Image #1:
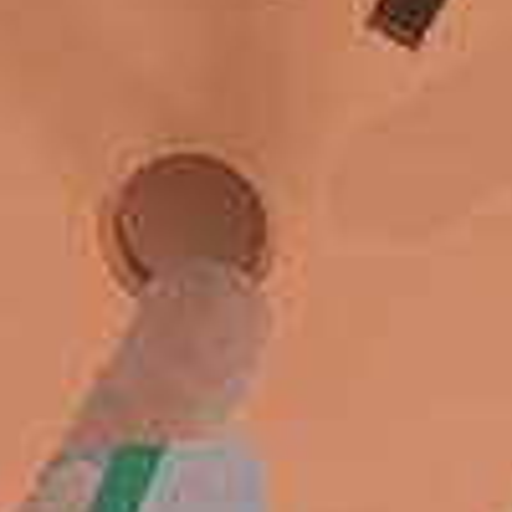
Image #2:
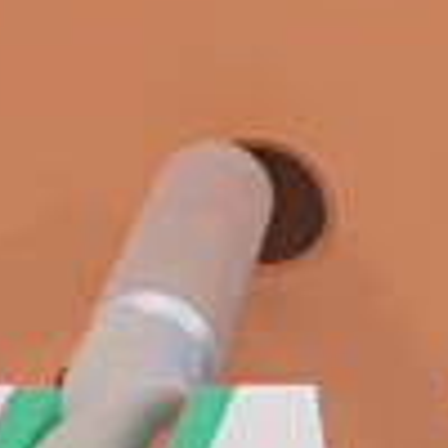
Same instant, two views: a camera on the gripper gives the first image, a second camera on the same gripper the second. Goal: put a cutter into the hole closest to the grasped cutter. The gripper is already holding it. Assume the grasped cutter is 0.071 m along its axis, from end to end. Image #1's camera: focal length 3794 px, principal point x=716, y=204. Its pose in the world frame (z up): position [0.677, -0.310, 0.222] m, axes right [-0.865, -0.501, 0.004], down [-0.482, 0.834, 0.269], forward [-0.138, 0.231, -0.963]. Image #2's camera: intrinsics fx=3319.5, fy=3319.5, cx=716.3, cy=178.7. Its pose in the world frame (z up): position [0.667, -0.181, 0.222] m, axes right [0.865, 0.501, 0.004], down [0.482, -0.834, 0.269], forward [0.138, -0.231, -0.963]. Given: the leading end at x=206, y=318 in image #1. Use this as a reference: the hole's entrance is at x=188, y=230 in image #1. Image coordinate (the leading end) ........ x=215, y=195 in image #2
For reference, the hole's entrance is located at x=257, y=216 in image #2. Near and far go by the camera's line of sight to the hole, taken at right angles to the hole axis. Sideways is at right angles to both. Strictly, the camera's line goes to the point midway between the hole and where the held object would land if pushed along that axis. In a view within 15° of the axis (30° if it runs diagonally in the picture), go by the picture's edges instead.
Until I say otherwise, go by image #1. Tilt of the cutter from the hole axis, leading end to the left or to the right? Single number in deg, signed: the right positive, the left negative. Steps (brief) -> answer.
Leading end at x=206, y=318
10 mm back along its center line: x=176, y=377
If it were straight, that would be at x=182, y=377
The difference has a component of 5.3 px to the left
At about 19.66 px/mm, that's 5.3 / 19.66 = 0.3 mm
Its back end leans asin(0.3 / 10) = 2° that way, so its leading end points to the right
Answer: 2
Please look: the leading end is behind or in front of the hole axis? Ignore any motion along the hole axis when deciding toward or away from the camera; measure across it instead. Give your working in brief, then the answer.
Image #1: leading end at x=206, y=318, hole at x=188, y=230
Image #2: leading end at x=215, y=195, hole at x=257, y=216
Let g be the gap along the axis, d the offset away from image #1's camera, and s the offset to the right in image #1
s ≈ 2.8 mm
In image #1 it looks 3.9 mm out along the axis: 0.3 g + 0.95 d - 0.02 s = 3.9
In image #2 it looks -0.1 mm out along the axis: 0.31 g - 0.95 d + 0.01 s = -0.1
Solving: g = 6.3 mm, d = 2.2 mm
Answer: Behind
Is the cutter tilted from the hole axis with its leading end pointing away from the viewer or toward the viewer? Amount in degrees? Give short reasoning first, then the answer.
If it were straight, the cutter would be seen about 19° from end-on
It's seen about 20° from end-on
Its back end leans 20 - 19 = 1° away from the viewer, so its leading end points toward the viewer
Answer: Toward, 1 degree
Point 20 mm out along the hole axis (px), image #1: x=136, y=341
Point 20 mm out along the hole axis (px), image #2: x=212, y=313
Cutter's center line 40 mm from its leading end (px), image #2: x=124, y=416
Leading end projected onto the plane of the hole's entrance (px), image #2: x=229, y=168
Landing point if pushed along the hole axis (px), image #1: x=221, y=285
